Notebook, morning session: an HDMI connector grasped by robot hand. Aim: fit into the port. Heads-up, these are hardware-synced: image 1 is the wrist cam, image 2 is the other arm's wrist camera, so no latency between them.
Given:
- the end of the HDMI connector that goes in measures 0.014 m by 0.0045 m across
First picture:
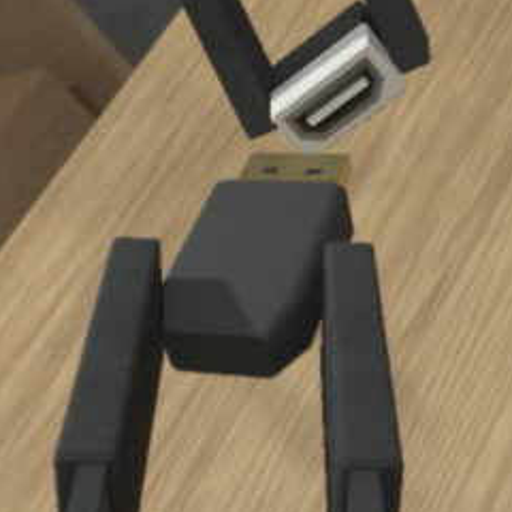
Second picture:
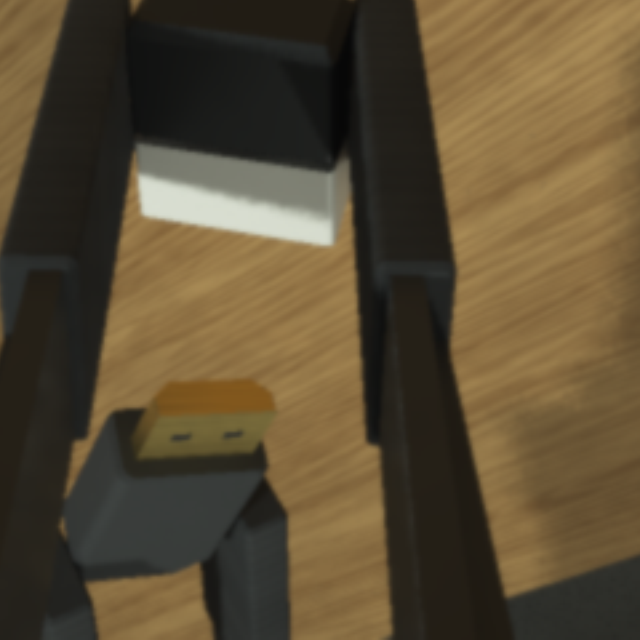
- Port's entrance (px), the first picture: (337, 104)
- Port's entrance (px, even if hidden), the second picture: (248, 198)
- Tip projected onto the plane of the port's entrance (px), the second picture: (202, 226)
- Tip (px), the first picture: (303, 165)

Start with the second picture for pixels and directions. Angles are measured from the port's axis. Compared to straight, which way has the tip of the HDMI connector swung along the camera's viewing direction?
Toward the camera

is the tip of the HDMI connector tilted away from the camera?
no
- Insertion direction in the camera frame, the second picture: [-0.02, -0.80, -0.60]
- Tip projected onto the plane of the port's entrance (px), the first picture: (301, 94)

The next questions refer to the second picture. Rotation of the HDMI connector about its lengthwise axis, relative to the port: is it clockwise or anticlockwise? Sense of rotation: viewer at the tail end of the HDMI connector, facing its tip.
Clockwise
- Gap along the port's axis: 26 mm
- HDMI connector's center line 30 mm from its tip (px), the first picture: (234, 317)
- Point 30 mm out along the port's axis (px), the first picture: (346, 188)
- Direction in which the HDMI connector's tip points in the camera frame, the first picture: [0.28, -0.64, 0.71]

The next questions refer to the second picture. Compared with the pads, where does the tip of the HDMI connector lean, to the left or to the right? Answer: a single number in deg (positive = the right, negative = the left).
16

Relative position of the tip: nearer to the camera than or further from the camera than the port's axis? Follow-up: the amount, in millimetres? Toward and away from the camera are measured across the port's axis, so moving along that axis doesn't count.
Nearer, 4 mm
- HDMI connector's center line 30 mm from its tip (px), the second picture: (138, 528)
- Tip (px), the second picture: (214, 397)

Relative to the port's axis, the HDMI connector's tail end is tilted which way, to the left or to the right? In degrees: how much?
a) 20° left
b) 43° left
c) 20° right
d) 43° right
a
